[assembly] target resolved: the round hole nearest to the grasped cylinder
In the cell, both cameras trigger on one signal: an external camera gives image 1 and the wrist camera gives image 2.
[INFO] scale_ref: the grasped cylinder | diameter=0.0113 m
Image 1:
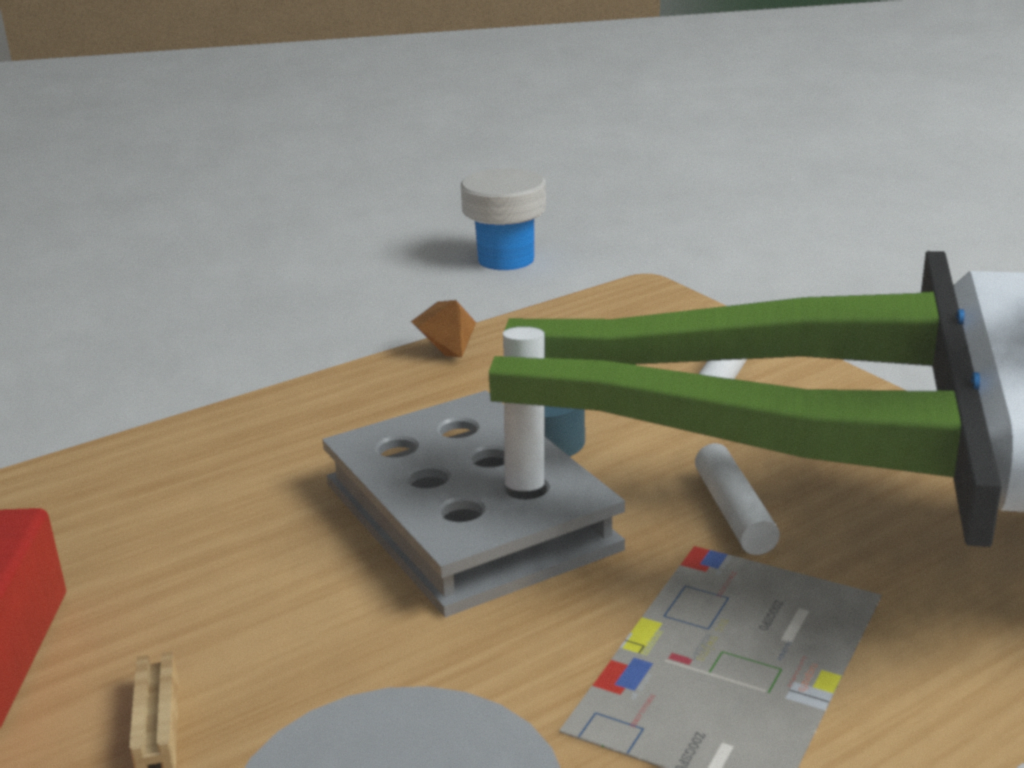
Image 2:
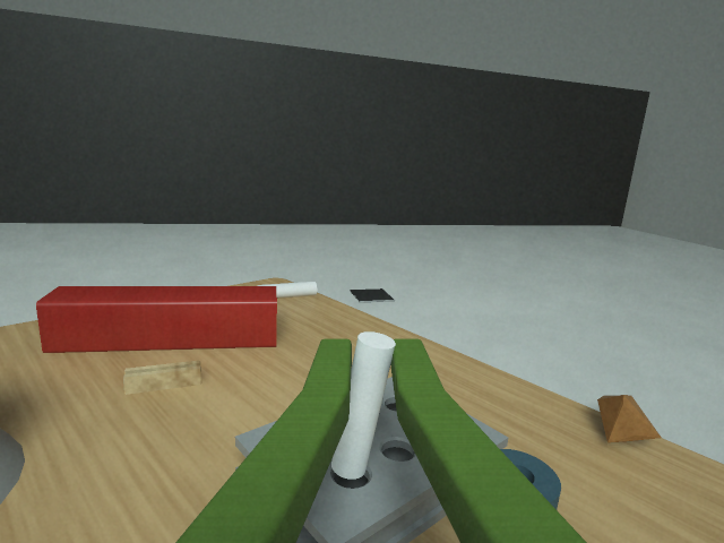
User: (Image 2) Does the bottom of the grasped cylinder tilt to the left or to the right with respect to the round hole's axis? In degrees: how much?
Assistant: 8° left
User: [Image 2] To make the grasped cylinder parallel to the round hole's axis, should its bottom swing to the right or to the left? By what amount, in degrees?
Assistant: 8° right
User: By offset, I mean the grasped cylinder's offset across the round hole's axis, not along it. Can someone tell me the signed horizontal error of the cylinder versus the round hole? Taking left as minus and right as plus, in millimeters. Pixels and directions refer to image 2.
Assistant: -1.1 mm
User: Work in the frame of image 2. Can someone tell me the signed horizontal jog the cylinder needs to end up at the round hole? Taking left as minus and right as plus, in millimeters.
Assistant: +1.1 mm
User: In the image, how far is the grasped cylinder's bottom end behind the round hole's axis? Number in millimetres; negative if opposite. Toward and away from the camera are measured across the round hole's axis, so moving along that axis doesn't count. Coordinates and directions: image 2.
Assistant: 0.4
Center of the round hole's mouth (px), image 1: x=526, y=487
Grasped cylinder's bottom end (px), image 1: x=524, y=482
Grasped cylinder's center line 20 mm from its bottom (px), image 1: x=524, y=417
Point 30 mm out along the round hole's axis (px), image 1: x=523, y=395
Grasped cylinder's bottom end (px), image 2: x=348, y=466
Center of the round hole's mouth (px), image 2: x=351, y=473
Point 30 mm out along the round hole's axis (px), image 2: x=356, y=390
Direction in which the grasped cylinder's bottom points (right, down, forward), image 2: [-0.19, 0.94, 0.27]
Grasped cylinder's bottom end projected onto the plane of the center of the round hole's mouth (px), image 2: x=348, y=472
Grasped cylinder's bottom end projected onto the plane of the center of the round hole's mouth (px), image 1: x=524, y=489
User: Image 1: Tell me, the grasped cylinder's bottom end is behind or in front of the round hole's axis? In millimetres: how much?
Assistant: 1.0 mm in front
